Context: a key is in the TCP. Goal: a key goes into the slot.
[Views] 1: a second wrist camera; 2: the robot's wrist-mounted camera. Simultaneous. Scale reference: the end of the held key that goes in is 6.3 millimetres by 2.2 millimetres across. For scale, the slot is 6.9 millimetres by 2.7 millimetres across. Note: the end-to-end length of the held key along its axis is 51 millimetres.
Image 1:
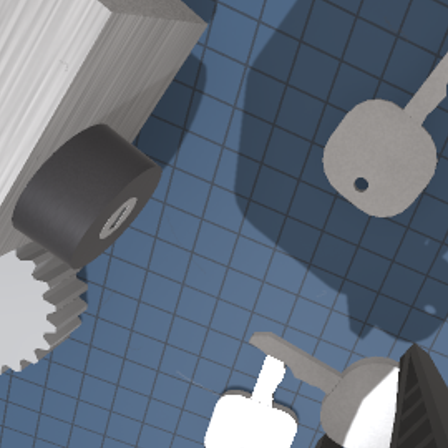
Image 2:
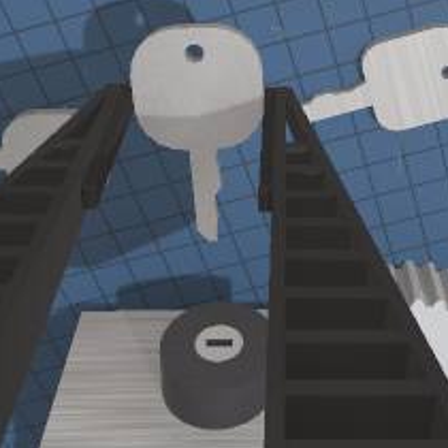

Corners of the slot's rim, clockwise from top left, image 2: [206, 339], [232, 338], [232, 346], [205, 347]
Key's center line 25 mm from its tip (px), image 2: [203, 138]
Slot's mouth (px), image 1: [118, 217]

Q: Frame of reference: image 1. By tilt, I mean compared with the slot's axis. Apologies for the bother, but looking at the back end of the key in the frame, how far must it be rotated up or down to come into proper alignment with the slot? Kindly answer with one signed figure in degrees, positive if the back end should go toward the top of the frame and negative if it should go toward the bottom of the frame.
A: -7°

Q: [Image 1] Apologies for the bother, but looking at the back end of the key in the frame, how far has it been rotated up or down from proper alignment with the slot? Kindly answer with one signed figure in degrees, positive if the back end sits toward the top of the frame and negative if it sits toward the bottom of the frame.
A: +7°
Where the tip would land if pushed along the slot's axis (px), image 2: [215, 367]

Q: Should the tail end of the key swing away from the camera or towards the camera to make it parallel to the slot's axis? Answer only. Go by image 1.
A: Towards
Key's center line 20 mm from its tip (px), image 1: [323, 378]
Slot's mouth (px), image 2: [219, 342]
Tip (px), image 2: [213, 238]

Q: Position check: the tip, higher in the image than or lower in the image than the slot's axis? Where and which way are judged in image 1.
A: Lower

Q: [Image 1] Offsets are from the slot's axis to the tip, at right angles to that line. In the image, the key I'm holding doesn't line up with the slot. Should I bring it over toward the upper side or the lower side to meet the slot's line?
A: upper

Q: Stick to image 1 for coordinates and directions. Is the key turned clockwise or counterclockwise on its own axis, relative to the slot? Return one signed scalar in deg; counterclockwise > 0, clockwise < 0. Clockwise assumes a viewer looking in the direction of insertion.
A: -1

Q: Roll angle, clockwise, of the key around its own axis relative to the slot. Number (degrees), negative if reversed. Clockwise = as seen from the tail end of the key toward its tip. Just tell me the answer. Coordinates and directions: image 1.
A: 1
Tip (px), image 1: [251, 337]
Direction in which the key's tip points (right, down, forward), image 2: [0.04, 0.94, 0.33]
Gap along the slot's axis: 39.7 mm
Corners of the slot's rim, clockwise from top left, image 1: [122, 208], [128, 205], [113, 227], [108, 230]
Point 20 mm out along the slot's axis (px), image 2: [218, 282]

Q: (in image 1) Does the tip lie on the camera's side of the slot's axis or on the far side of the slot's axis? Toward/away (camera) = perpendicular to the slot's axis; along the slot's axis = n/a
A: Camera's side

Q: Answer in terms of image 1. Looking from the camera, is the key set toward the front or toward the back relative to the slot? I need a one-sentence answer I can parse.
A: It is set toward the front.
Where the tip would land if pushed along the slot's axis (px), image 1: [101, 226]
